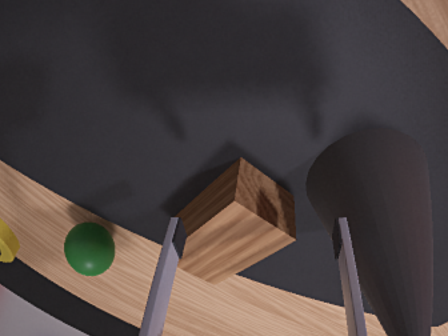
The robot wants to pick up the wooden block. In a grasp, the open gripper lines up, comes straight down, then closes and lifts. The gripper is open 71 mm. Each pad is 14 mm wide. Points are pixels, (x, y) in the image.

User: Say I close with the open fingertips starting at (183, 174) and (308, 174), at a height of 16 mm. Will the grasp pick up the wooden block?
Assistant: No.
